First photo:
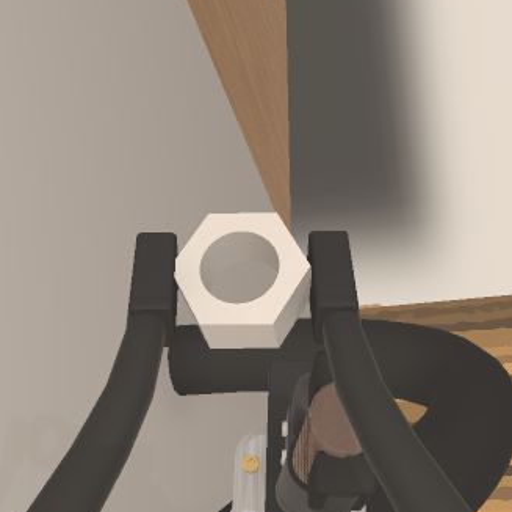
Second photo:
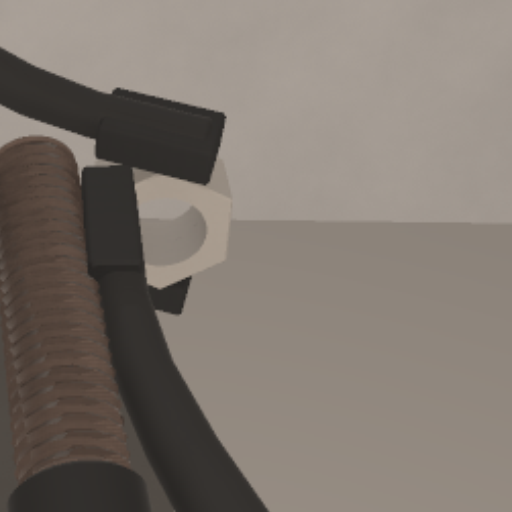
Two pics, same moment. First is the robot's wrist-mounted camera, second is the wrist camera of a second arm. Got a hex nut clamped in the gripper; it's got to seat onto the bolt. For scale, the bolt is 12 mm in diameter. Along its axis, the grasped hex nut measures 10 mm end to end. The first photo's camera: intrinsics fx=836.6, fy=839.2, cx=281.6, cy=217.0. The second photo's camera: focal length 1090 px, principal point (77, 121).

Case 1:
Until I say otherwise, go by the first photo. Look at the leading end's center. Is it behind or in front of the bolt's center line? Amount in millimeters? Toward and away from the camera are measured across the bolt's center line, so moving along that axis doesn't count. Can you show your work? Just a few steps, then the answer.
The first photo: leading end at (247, 294), bolt at (346, 415)
The second photo: leading end at (163, 232), bolt at (32, 166)
Let g be the gap along the axis, d the offset away from the first photo's camera, and s the offset to the right in the first photo
s ≈ -20.2 mm
In the first photo it looks 8.1 mm out along the axis: 0.23 g + 0.92 d + 0.32 s = 8.1
In the second photo it looks -12.0 mm out along the axis: 0.69 g + 0.08 d + 0.72 s = -12.0
Solving: g = 1.9 mm, d = 15.4 mm
Answer: 15.4 mm behind
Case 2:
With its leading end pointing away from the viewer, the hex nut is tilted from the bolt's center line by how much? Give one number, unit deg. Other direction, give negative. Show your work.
Leading end at (247, 294)
10 mm back along its center line: (239, 267)
If it were straight, that would be at (248, 272)
The difference has a component of 3.9 px away from the viewer
At about 6.06 px/mm, that's 3.9 / 6.06 = 0.6 mm
Its tail end leans asin(0.6 / 10) = 3° that way, so its leading end points toward the viewer
Answer: -3
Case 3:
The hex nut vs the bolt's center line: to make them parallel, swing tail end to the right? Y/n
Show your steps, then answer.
Leading end at (247, 294)
10 mm back along its center line: (239, 267)
If it were straight, that would be at (248, 272)
The difference has a component of 9.8 px to the left
At about 6.4 px/mm, that's 9.8 / 6.4 = 1.5 mm
Its tail end leans asin(1.5 / 10) = 9° that way, so its leading end points to the right
Answer: yes
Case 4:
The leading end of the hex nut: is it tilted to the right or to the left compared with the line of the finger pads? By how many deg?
8 degrees right
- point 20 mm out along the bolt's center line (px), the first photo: (363, 386)
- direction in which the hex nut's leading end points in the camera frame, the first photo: [0.09, 0.50, 0.86]
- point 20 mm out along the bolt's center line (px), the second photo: (19, 72)
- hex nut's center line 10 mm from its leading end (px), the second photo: (157, 191)
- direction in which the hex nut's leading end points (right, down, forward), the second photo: [0.03, 0.55, -0.84]
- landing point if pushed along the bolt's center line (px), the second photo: (165, 241)
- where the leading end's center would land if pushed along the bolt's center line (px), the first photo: (247, 297)
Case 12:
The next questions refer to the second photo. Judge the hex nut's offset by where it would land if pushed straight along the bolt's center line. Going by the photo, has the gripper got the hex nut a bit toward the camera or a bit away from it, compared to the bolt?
A bit away from the camera, 19.6 mm.
